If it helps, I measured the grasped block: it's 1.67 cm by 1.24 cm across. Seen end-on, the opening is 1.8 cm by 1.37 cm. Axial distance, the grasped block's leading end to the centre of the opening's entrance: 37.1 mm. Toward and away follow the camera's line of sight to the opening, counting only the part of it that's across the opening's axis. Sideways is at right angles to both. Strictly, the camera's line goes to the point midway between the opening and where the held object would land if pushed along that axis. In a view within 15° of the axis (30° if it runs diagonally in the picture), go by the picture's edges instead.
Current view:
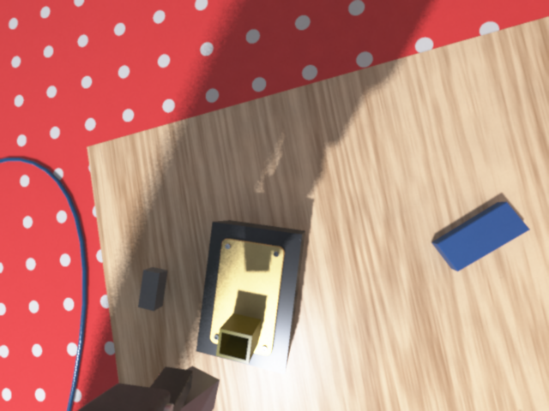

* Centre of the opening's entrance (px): (233, 346)
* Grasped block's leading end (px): (203, 386)
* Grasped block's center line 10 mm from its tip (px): (188, 396)
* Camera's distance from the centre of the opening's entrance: 17.7 cm
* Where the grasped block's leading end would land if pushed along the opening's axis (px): (231, 344)
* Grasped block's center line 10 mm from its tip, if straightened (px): (192, 402)
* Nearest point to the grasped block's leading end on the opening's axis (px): (206, 388)
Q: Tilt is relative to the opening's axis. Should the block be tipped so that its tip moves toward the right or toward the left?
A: Its tip should move toward the left.
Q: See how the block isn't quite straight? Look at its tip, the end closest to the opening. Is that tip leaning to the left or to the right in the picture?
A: Right
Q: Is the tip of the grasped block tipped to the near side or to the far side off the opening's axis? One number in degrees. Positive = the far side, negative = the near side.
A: 2.1
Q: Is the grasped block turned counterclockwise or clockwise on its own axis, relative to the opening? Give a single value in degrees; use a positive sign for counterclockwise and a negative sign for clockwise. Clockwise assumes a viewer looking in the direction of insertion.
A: -1.1
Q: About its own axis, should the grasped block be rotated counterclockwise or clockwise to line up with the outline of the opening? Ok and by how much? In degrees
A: 1.1° counterclockwise
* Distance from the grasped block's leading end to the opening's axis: 0.0018 m
